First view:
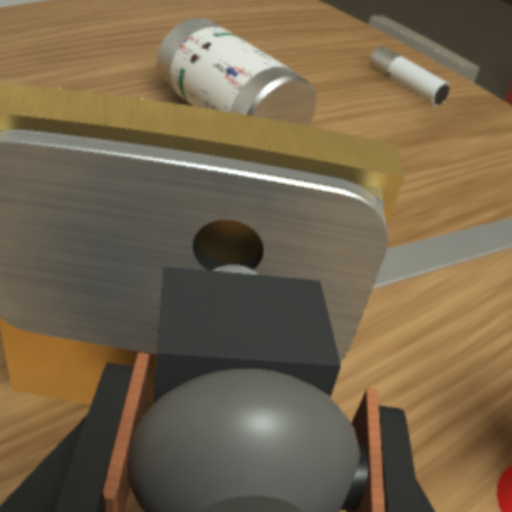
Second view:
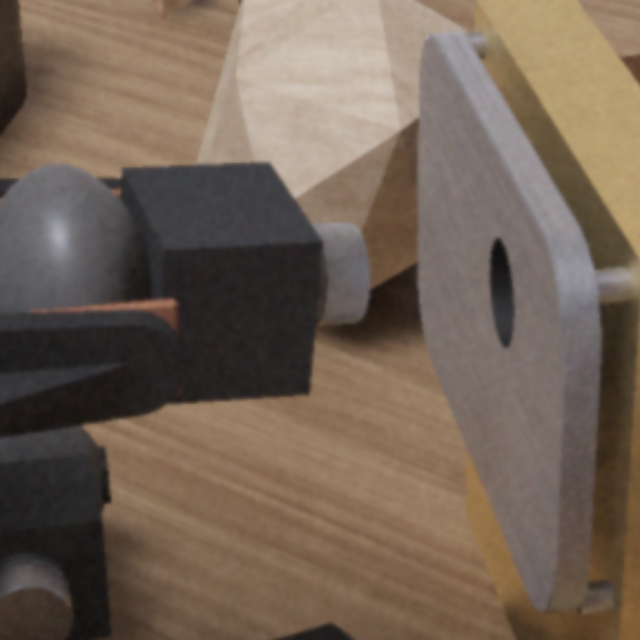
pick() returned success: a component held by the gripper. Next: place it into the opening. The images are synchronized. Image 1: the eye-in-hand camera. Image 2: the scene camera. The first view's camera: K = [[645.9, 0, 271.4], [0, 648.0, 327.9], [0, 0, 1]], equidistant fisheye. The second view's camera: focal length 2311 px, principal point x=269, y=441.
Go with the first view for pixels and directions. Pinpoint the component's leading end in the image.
x=231, y=293

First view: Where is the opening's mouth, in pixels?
x=228, y=249

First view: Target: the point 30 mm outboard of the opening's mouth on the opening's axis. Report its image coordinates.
x=213, y=334

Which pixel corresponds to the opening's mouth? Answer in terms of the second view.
x=501, y=292

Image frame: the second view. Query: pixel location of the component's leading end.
x=354, y=272

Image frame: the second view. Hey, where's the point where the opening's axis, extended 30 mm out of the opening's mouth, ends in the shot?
x=315, y=309

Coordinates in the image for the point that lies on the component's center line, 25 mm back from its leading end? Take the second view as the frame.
x=199, y=281

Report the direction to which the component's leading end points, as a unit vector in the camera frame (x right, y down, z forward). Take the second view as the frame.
[0.96, -0.07, 0.26]

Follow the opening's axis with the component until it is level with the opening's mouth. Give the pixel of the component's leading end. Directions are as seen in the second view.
x=506, y=259

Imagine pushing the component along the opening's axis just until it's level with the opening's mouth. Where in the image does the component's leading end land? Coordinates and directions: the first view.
x=241, y=228

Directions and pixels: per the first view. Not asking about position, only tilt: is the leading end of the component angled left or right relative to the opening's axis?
Left

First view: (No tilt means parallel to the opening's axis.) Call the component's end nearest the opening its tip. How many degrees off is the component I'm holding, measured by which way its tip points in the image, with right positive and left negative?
-7°

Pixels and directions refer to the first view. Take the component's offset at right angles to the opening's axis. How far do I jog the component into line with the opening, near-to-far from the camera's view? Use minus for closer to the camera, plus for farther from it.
+7.1 mm

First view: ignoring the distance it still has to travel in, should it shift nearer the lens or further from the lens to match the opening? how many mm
further from the lens, 7.1 mm

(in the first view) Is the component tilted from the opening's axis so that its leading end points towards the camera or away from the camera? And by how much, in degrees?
6° away

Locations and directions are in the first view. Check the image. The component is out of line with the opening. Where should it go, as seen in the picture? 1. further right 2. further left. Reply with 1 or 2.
2

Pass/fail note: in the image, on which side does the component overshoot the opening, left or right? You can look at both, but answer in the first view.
Right

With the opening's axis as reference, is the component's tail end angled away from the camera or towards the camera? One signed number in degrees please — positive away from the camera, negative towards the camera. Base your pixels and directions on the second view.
-9
